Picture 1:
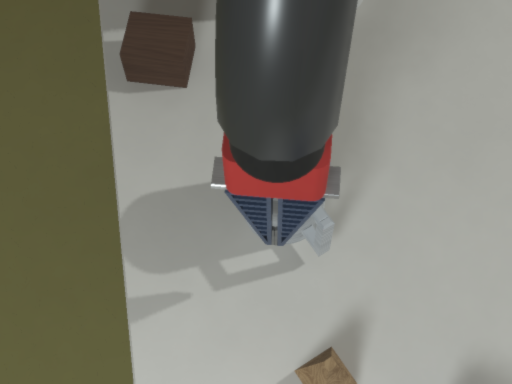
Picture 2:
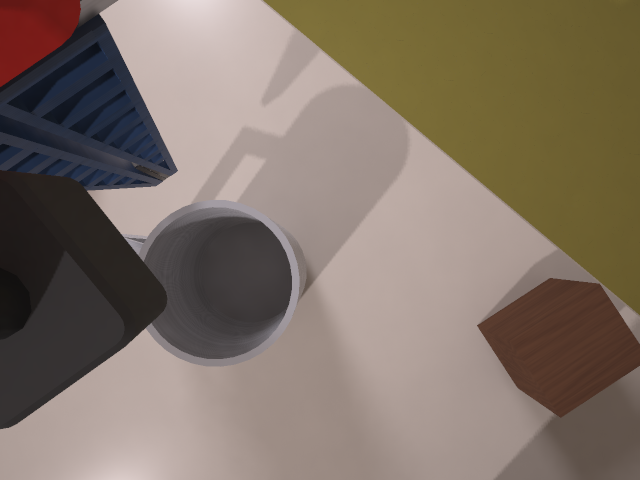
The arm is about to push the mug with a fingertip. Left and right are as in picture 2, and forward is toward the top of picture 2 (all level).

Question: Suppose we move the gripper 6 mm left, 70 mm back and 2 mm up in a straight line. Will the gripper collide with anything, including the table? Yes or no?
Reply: Yes
